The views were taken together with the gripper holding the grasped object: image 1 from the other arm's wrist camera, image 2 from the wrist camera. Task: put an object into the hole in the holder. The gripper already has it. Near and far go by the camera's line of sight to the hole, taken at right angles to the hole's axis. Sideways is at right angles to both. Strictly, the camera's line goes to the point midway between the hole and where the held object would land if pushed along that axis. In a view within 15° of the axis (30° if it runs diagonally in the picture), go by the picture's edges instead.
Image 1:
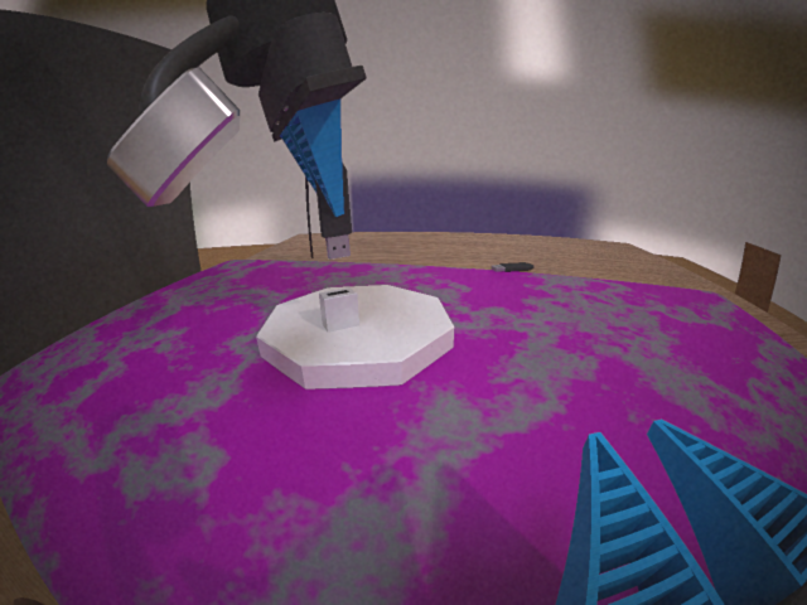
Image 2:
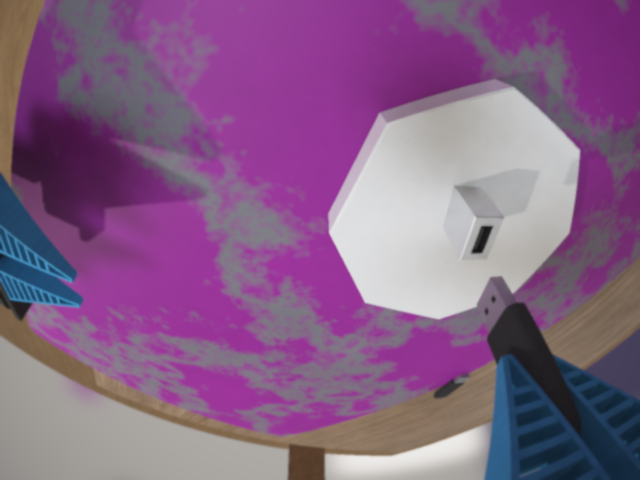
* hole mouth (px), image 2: [481, 239]
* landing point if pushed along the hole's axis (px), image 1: [342, 296]
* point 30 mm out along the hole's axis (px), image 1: [333, 242]
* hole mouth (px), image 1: [337, 292]
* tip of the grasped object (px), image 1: [339, 257]
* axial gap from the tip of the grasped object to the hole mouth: 23.0 mm
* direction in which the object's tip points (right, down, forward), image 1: [0.06, 0.93, 0.36]

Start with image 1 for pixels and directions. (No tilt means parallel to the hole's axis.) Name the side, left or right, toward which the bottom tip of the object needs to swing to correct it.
left

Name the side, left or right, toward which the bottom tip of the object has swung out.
right
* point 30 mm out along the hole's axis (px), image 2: [517, 305]
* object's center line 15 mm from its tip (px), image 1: [336, 229]
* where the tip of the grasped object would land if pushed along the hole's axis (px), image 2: [463, 240]
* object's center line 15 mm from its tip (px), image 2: [509, 330]

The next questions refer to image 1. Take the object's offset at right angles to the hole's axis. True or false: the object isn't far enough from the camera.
True

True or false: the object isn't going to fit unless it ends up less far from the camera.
False

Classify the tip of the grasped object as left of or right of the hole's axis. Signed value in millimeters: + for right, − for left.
2.4
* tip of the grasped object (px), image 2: [488, 290]

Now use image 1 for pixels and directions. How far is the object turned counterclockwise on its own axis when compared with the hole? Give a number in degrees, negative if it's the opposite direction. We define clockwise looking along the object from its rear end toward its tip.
-1
